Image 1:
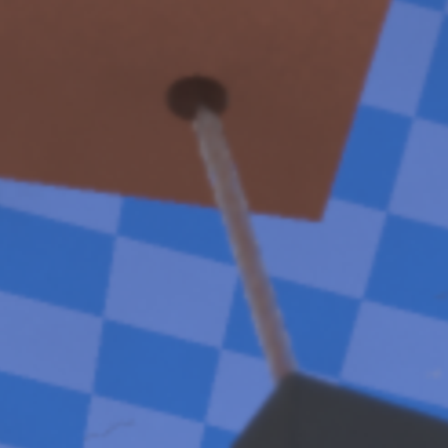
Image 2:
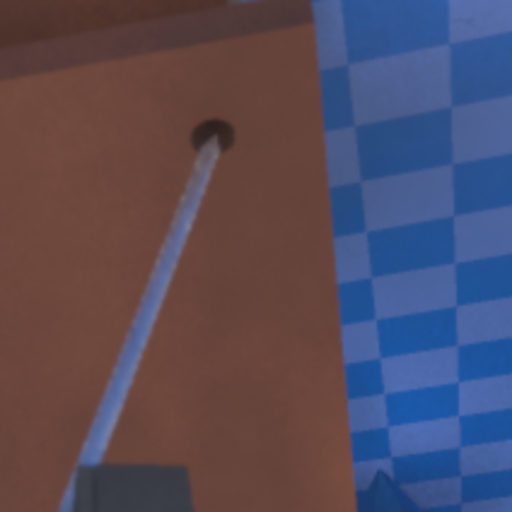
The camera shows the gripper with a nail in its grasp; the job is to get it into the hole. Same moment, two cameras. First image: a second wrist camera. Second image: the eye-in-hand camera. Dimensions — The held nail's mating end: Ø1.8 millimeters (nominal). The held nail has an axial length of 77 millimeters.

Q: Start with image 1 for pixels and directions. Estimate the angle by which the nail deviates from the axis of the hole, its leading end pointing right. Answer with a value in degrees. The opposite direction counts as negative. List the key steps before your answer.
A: Leading end at (201, 104)
30 mm back along its center line: (275, 345)
If it were straight, that would be at (193, 429)
The difference has a component of 78.8 px right
At about 15.34 px/mm, that's 78.8 / 15.34 = 5.1 mm
Its tail end leans asin(5.1 / 30) = 10° that way, so its leading end points left
=> -10
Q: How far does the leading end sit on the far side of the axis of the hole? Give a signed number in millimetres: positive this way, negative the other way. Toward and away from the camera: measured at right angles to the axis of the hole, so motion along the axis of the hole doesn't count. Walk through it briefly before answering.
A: Image 1: leading end at (201, 104), hole at (197, 99)
Image 2: leading end at (215, 135), hole at (213, 137)
Let g be the gap along the axis, d the offset away from image 1's camera, and s the offset to the right in image 1
s ≈ 0.3 mm
In image 1 it looks 0.4 mm out along the axis: 0.7 g + 0.71 d = 0.4
In image 2 it looks 0.3 mm across the axis (right is positive): 0.98 d - 0.2 s = 0.3
Solving: g = 0.2 mm, d = 0.4 mm
=> 0.4
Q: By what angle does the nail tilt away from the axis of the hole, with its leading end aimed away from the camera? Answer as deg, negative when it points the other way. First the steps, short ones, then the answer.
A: Leading end at (201, 104)
30 mm back along its center line: (275, 345)
If it were straight, that would be at (193, 429)
The difference has a component of 70.5 px toward the camera
At about 9.65 px/mm, that's 70.5 / 9.65 = 7.3 mm
Its tail end leans asin(7.3 / 30) = 14° that way, so its leading end points away from the camera
=> 14
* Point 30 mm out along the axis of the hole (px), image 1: (189, 424)
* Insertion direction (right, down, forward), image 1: [0.01, -0.83, 0.56]
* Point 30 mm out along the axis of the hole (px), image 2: (233, 353)
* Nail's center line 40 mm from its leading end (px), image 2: (114, 398)
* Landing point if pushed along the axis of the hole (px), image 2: (215, 134)
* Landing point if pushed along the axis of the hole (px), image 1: (201, 102)
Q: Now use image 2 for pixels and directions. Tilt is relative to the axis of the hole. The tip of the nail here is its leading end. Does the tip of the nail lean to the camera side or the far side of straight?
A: It leans to the far side, by 7°.
